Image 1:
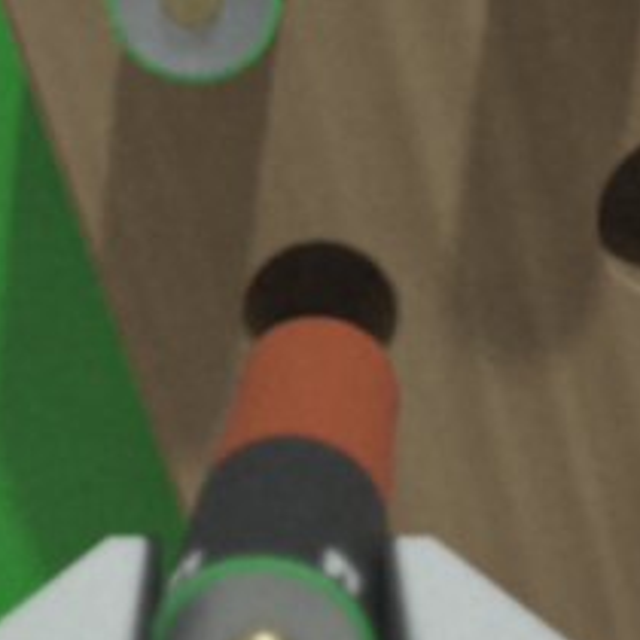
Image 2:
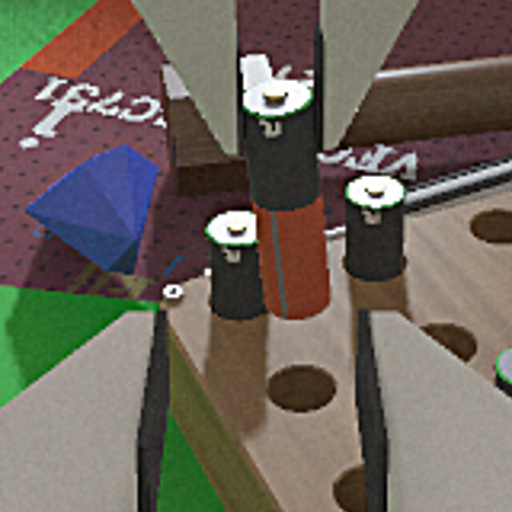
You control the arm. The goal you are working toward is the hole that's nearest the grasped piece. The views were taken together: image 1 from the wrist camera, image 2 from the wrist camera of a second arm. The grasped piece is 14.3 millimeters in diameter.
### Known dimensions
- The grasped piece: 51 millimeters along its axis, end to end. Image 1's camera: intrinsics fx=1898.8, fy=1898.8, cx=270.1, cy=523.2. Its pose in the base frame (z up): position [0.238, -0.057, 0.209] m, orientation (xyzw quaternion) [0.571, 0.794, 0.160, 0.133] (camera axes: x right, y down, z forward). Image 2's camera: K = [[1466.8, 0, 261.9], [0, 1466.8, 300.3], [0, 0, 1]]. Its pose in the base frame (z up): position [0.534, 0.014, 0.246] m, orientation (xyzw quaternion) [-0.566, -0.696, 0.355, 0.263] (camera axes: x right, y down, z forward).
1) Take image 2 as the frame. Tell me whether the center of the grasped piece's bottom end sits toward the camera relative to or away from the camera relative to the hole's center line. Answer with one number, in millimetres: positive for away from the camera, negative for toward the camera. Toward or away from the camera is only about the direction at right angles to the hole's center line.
0.8
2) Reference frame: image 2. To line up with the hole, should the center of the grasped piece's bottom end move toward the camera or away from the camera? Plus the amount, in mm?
toward, 0.8 mm
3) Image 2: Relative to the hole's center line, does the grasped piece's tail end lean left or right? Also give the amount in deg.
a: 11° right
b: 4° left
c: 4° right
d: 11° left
b
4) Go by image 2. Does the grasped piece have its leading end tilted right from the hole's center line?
yes
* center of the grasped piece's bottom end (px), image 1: x=317, y=395
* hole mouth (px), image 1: x=319, y=319
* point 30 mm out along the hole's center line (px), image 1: x=318, y=429
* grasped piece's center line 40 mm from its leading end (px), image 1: x=275, y=595
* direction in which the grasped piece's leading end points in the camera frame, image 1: [0.09, -0.40, 0.91]
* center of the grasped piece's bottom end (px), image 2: x=298, y=300
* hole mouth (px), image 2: x=301, y=387
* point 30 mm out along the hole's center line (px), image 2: x=298, y=280
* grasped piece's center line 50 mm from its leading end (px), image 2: x=275, y=96
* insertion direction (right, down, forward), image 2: [0.04, 0.79, 0.61]
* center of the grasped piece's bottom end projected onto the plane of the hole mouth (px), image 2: x=300, y=385
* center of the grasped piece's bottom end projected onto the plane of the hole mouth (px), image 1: x=318, y=311
